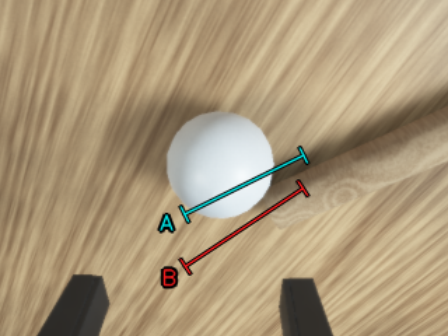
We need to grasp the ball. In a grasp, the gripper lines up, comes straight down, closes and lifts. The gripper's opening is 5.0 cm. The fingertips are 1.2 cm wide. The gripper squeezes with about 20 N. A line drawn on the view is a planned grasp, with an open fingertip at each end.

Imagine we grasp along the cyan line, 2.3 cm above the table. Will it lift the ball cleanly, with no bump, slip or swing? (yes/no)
yes
